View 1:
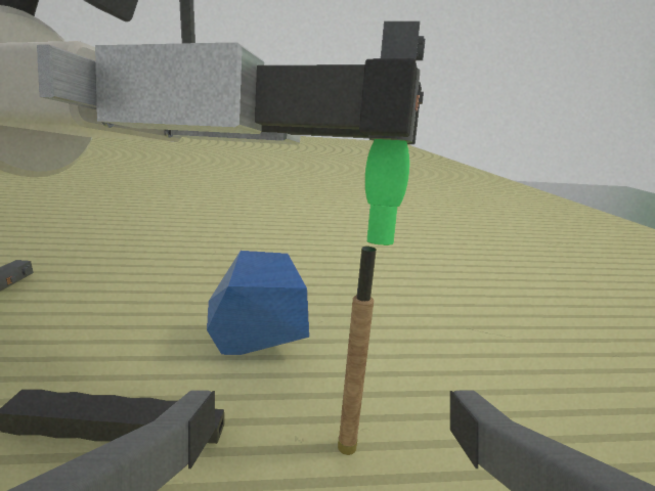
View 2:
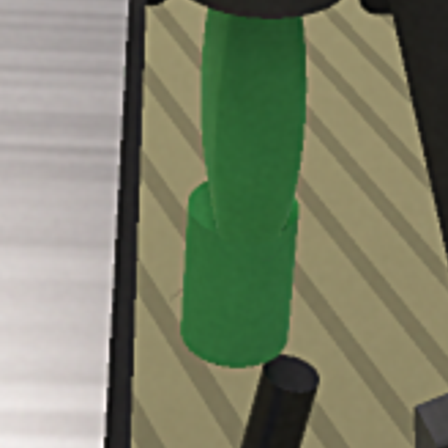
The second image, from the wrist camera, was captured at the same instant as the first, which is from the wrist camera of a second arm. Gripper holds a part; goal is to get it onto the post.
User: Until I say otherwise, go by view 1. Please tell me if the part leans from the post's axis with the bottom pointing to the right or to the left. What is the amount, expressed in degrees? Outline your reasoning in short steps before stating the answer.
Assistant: Bottom at [379, 242]
50 mm back along its center line: [394, 99]
If it were straight, that would be at [397, 96]
The difference has a component of 2.4 px to the left
At about 3.04 px/mm, that's 2.4 / 3.04 = 0.8 mm
Its top leans asin(0.8 / 50) = 1° that way, so its bottom points to the right
So: Right, 1 degree
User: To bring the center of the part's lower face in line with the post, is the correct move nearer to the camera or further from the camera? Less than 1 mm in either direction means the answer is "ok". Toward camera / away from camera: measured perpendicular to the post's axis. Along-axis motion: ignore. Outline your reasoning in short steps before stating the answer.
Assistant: View 1: bottom at [379, 242], post at [369, 248]
View 2: bottom at [234, 335], post at [291, 373]
Let g be the gap along the axis, d the offset away from view 1's camera, and s the offset to the right in view 1
s ≈ 3.7 mm
In view 1 it looks 2.5 mm out along the axis: 0.94 g + 0.34 d = 2.5
In view 2 it looks -5.9 mm across the axis (right is positive): -0.93 d - 0.37 s = -5.9
Solving: g = 0.9 mm, d = 4.9 mm
So: Nearer
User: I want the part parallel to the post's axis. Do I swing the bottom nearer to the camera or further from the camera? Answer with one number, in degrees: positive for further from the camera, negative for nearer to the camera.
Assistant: +10
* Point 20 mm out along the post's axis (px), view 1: [375, 193]
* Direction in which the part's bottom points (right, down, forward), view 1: [-0.08, 0.98, 0.18]
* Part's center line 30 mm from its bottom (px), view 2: [255, 43]
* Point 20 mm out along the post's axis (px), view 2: [345, 181]
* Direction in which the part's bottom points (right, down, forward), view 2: [-0.06, 0.93, 0.37]
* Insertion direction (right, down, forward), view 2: [-0.23, 0.92, 0.32]
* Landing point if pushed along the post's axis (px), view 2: [231, 343]
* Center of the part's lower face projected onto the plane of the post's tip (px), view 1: [379, 245]
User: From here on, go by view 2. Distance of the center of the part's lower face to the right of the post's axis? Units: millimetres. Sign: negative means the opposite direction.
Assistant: -5.9
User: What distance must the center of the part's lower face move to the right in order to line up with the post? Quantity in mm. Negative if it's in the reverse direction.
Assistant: +5.9
